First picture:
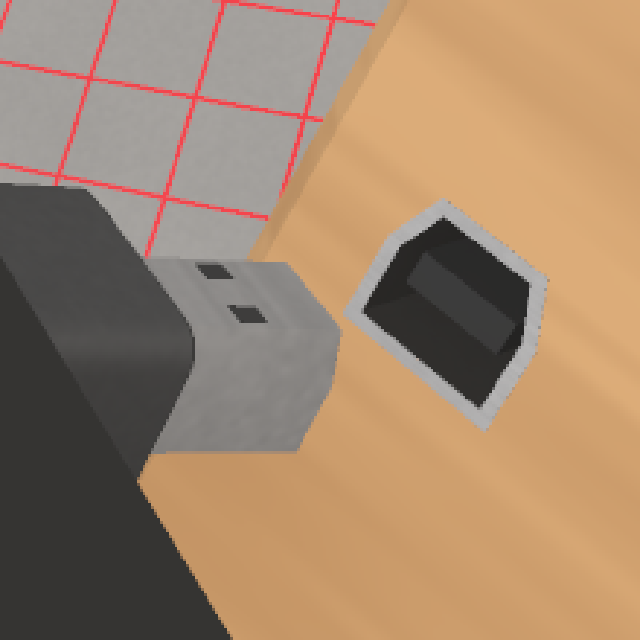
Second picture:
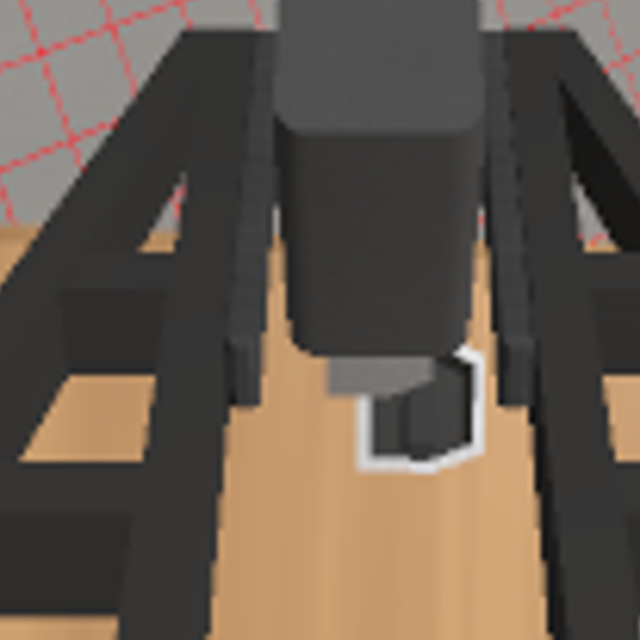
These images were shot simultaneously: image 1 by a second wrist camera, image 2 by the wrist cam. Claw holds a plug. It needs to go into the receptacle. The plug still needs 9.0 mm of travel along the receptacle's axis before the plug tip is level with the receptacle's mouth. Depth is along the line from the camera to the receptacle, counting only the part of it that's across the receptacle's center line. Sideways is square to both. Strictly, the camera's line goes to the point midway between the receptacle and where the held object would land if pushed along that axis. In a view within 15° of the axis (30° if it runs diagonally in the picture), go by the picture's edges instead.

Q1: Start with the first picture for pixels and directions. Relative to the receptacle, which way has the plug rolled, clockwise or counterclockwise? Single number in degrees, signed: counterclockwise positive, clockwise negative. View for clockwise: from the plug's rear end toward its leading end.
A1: +1
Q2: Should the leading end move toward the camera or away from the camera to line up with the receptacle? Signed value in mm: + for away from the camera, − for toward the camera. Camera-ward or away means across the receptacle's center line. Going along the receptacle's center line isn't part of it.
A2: -5
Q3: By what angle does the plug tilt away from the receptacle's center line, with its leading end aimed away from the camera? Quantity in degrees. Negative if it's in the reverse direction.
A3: -13
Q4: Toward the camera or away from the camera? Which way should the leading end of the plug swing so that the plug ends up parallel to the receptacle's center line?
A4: Away
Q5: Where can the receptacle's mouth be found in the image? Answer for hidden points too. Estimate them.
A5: (453, 305)
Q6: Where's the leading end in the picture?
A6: (289, 349)
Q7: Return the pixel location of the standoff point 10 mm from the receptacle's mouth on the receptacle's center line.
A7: (355, 341)
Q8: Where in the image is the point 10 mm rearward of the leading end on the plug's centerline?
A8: (135, 346)
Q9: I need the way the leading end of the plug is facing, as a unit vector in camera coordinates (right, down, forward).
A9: [0.89, 0.07, 0.45]
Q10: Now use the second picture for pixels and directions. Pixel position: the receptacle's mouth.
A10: (421, 401)
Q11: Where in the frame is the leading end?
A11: (379, 345)
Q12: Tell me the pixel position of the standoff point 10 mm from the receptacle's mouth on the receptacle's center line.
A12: (427, 392)
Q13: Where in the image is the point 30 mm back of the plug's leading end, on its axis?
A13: (379, 119)
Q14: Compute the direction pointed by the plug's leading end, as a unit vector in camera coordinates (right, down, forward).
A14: [0.00, 0.64, 0.77]
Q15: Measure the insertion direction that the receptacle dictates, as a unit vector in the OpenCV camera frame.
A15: [-0.02, 0.33, 0.95]
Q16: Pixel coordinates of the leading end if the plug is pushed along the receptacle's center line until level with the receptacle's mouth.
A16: (376, 356)
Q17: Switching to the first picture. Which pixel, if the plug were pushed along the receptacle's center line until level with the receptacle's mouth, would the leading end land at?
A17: (378, 317)
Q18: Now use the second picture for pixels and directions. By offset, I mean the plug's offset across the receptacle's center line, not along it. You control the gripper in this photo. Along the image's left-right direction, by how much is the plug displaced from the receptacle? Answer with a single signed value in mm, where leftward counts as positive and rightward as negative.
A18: +3 mm
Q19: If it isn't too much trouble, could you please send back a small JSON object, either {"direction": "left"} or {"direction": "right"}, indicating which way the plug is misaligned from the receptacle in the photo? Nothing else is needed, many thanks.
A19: {"direction": "left"}
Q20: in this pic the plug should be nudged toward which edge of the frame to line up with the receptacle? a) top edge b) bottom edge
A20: b
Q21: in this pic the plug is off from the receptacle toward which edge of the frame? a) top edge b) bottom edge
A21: a
